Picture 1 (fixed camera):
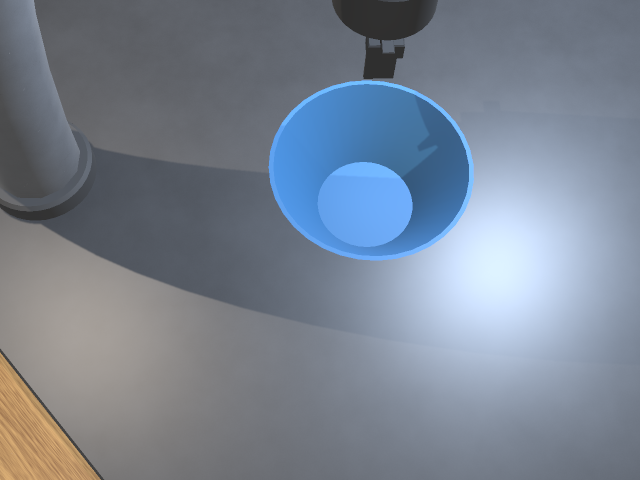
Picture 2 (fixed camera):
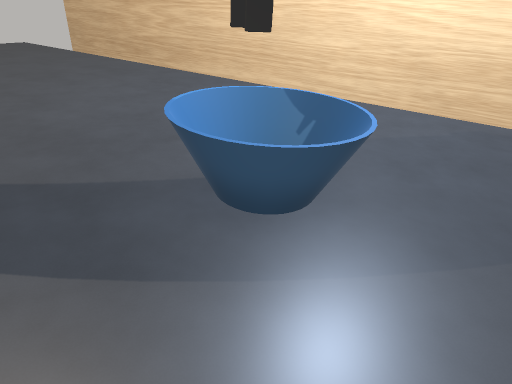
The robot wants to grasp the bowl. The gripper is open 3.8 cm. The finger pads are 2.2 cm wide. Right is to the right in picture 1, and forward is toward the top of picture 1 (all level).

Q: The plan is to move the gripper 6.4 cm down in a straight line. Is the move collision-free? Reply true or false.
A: true
